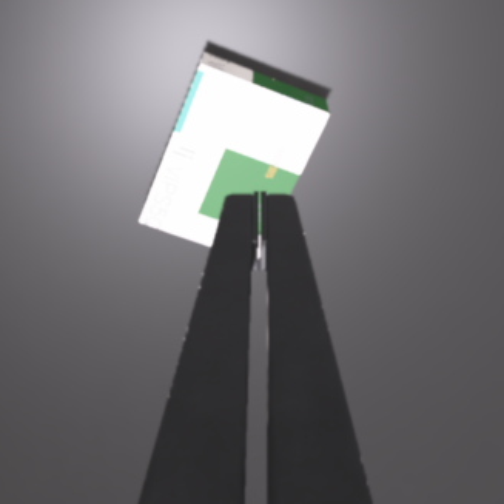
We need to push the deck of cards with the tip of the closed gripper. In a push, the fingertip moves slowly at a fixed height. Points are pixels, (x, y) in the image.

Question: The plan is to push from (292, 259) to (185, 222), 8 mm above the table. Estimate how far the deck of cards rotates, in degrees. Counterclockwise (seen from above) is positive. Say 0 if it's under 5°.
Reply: -37
